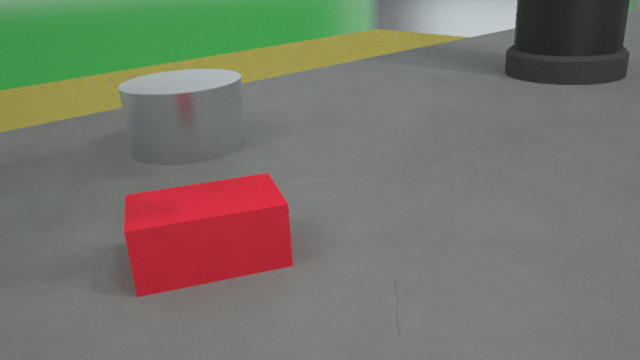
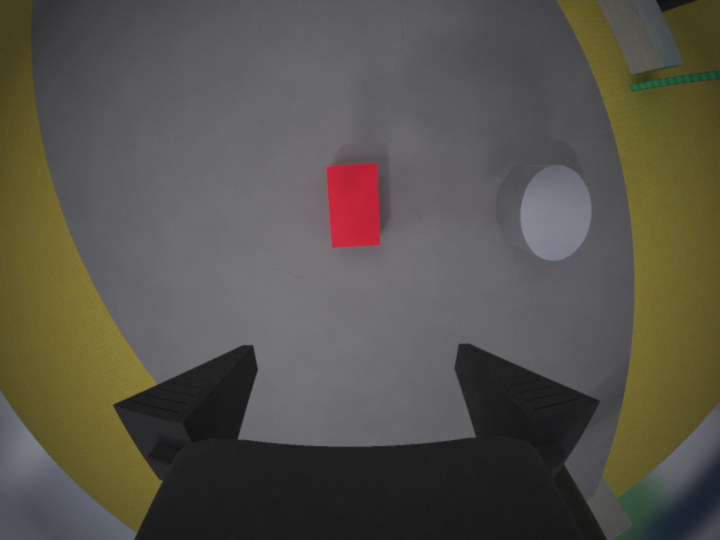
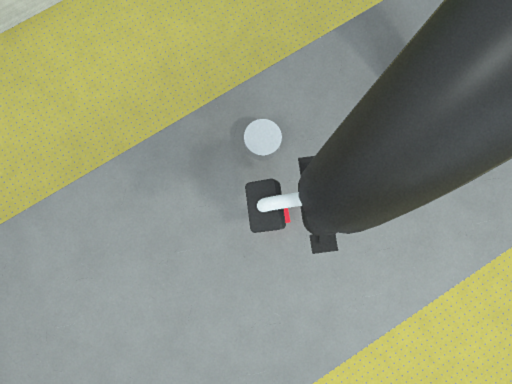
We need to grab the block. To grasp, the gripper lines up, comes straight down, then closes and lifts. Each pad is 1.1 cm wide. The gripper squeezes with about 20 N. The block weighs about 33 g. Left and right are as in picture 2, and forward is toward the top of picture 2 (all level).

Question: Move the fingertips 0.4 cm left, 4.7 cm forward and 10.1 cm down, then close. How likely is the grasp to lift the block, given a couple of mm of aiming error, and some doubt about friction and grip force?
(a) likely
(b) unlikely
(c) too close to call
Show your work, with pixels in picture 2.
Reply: Open fingertips: [290, 206] and [408, 205]
Their height above the table: 1.4 cm
Way in: clear.
The fingers overlap it by 0.9 cm from their tips.
Width at the pads: 3.0 cm
Once gripped, the pads press on it head-on.
Weight: about 33 g
Center of mass: [353, 204], 0.0 cm horizontally from the middle of where it's gripped
The pads can hold that.
Answer: a

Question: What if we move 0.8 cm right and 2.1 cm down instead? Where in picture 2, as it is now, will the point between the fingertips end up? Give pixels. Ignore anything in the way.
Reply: [374, 332]

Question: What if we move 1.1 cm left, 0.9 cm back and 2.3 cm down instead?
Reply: [332, 348]

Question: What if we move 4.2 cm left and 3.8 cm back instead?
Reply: [263, 424]

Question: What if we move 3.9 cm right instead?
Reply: [456, 356]

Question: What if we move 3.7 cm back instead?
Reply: [356, 427]

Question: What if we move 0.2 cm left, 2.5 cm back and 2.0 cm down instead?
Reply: [352, 378]

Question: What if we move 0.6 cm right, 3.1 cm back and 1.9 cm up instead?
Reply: [373, 451]
